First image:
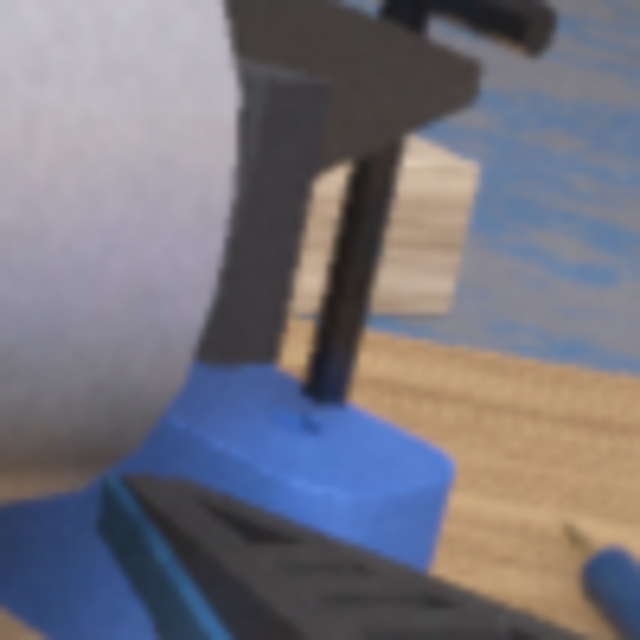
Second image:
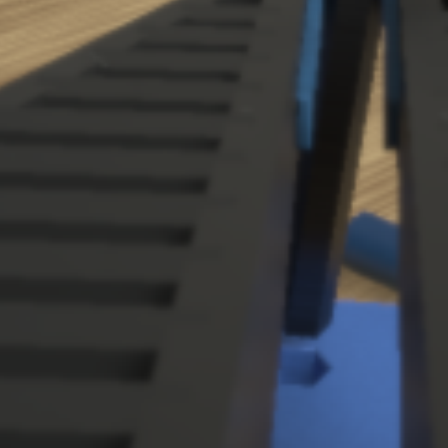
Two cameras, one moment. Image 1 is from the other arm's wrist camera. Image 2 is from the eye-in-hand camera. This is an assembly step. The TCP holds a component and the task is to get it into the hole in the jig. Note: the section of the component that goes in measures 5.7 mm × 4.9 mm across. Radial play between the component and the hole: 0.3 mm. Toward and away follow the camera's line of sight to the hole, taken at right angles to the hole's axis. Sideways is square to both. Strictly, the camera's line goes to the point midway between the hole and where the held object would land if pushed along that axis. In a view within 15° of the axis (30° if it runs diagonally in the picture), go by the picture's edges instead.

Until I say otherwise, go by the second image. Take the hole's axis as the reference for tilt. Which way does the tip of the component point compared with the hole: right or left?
Left

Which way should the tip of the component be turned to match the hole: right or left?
Right

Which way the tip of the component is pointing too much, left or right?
It points too much to the left.

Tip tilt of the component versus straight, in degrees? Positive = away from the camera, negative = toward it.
+4°

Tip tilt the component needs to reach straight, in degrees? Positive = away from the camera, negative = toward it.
-4°

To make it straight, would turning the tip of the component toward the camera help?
Yes

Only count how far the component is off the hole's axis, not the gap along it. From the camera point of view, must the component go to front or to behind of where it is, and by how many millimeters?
To front, 3 mm

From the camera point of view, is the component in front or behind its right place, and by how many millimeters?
Behind, 3 mm
